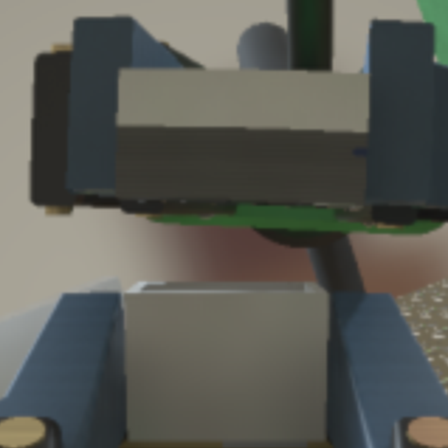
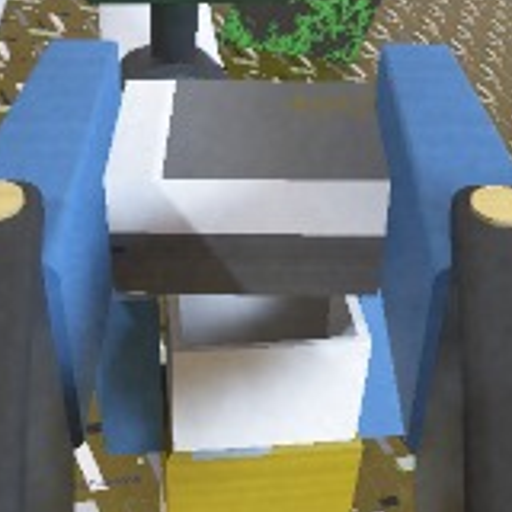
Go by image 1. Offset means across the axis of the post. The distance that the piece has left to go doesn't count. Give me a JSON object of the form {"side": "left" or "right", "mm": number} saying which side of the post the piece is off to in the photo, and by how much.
{"side": "right", "mm": 3}
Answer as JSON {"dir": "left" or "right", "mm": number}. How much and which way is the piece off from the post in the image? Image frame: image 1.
{"dir": "right", "mm": 3}
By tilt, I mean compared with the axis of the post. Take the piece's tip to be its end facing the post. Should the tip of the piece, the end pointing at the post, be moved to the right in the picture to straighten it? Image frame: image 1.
Yes
